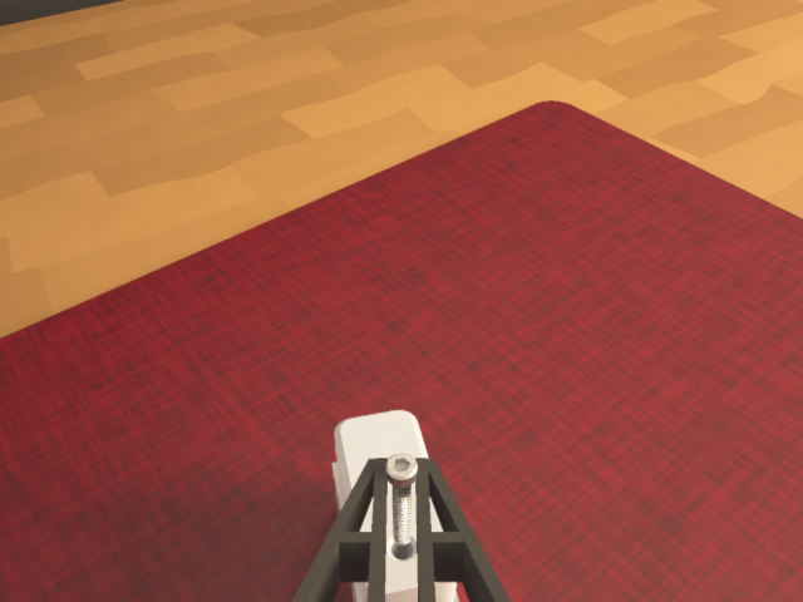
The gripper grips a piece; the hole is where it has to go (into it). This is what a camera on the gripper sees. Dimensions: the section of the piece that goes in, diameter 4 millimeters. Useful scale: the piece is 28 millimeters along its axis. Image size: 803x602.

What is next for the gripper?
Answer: It's lined up and straight, so push it straight in.
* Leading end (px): (401, 537)
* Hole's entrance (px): (402, 547)
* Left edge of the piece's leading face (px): (393, 537)
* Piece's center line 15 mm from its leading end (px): (401, 500)
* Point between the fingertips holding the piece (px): (401, 466)
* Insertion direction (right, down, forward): [0.00, 0.73, 0.68]
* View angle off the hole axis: 28.6°
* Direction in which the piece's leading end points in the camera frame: [0.00, 0.73, 0.68]
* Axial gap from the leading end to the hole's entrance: 0.44 cm
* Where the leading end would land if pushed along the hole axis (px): (401, 547)
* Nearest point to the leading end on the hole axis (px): (402, 537)
